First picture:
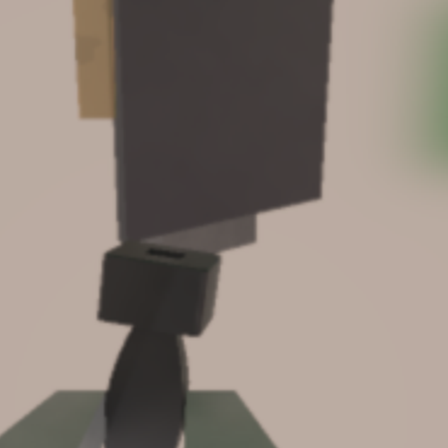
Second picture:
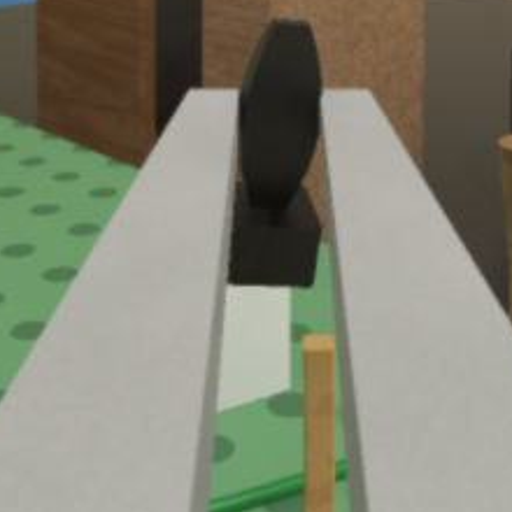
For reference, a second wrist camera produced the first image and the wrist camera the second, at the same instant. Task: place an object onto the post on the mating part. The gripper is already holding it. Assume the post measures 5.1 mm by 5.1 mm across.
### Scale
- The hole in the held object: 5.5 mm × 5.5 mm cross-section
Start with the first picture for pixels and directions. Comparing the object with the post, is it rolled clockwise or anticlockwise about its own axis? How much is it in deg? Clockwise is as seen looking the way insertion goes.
anticlockwise, 10°

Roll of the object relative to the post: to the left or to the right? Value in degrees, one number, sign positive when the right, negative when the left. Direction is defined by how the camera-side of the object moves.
-10

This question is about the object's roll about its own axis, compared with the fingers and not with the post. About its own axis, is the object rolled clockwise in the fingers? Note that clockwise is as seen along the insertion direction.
no

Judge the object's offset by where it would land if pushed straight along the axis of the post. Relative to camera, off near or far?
Near

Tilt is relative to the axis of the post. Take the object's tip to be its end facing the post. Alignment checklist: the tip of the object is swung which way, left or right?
right

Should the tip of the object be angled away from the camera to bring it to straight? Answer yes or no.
no
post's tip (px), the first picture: [98, 117]
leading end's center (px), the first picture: [165, 253]
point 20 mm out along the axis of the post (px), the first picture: [104, 252]
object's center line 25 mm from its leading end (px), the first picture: [146, 414]
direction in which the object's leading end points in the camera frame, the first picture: [0.14, -0.93, -0.34]
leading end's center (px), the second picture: [258, 261]
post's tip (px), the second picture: [319, 342]
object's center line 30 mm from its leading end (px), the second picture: [284, 78]
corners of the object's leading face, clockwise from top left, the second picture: [206, 236], [297, 240], [314, 289], [216, 286]
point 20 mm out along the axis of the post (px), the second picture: [319, 224]
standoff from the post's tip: 18 mm
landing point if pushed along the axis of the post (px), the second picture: [259, 372]
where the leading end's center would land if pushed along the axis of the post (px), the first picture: [163, 125]

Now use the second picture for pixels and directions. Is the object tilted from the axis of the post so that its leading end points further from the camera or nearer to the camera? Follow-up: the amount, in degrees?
further, 5°

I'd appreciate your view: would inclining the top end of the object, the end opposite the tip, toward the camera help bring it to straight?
No
